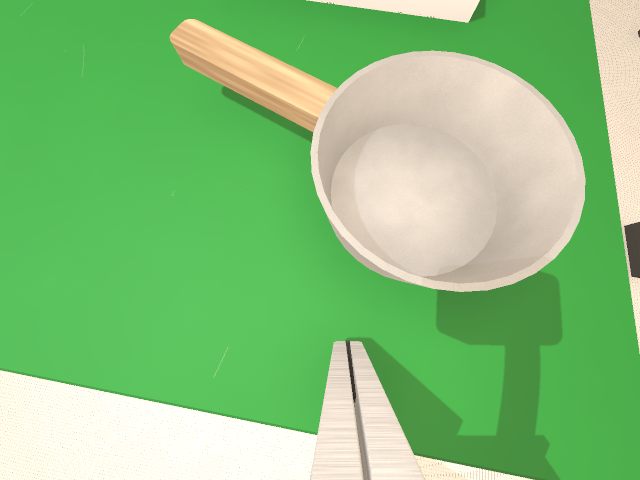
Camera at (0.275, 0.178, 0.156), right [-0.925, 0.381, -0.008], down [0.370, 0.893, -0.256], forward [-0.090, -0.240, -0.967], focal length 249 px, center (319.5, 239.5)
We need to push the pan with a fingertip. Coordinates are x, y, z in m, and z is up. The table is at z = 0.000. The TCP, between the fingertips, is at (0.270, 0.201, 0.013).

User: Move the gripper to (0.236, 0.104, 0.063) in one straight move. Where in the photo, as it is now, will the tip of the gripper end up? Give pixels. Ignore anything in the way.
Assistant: (339, 113)

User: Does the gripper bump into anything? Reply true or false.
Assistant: true
